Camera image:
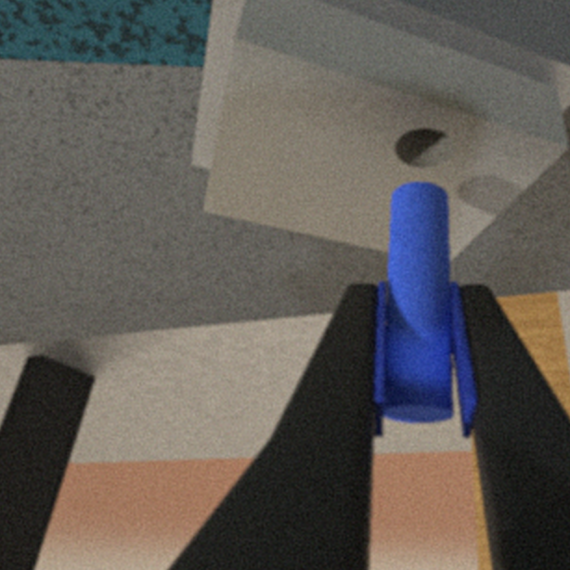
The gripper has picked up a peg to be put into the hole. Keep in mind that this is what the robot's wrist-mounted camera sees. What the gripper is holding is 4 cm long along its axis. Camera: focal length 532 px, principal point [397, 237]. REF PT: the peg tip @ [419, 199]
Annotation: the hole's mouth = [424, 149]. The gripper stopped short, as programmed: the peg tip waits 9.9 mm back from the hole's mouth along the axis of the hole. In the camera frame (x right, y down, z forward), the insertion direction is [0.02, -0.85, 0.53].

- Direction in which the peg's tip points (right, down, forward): [0.03, -0.85, 0.53]
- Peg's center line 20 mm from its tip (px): [418, 293]
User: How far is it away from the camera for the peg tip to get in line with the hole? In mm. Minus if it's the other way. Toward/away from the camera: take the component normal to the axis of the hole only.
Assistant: -3.0
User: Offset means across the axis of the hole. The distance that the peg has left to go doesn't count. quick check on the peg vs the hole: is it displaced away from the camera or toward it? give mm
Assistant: away from the camera, 3.0 mm
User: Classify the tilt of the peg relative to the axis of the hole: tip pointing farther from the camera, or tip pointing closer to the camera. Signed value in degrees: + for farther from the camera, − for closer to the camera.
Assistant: 0
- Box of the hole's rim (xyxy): [394, 128, 454, 167]
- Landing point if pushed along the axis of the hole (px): [419, 159]
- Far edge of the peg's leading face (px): [420, 215]
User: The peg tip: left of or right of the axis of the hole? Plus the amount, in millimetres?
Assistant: 1.0 mm left
